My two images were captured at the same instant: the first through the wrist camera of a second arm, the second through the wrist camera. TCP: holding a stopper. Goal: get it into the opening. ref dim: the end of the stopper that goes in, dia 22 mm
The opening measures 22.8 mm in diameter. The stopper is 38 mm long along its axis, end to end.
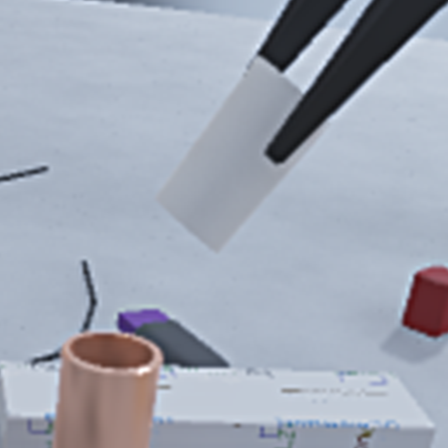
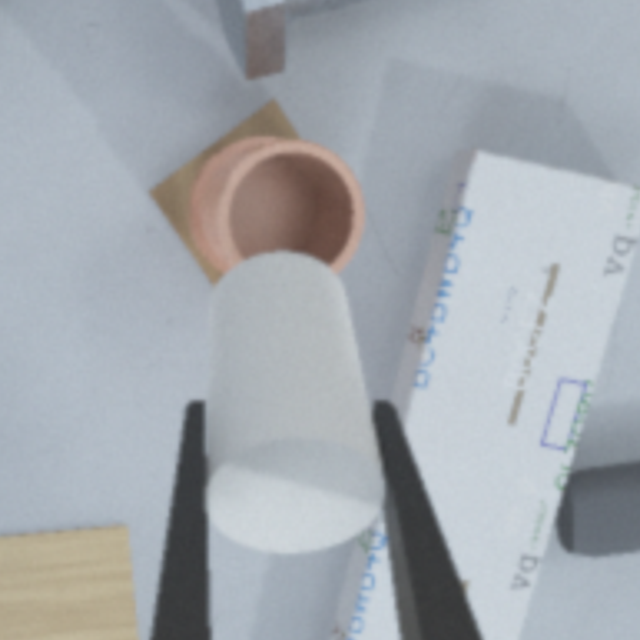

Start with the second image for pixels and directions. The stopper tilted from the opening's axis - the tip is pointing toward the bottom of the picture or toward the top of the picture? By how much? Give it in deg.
34 degrees up
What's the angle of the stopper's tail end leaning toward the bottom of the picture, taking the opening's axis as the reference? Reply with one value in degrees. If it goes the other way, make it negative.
34
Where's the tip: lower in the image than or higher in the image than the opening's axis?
lower
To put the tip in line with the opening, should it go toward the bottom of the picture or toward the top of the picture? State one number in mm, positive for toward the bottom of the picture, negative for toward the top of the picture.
-12.3
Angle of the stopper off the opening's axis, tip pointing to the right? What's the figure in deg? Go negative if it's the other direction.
3
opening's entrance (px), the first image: [112, 350]
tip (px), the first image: [186, 225]
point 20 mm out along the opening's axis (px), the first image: [121, 276]
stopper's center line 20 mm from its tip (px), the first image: [242, 155]
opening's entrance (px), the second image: [291, 217]
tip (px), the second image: [277, 307]
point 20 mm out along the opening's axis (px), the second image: [310, 220]
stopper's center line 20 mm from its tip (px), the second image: [286, 401]
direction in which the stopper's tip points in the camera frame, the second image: [0.00, -0.75, 0.66]
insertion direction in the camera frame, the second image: [-0.06, -0.24, 0.97]
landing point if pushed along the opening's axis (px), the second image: [250, 286]
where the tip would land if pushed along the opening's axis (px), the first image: [165, 359]
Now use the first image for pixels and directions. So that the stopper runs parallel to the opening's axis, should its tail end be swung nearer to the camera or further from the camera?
nearer
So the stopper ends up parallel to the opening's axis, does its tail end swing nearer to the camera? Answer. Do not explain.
yes
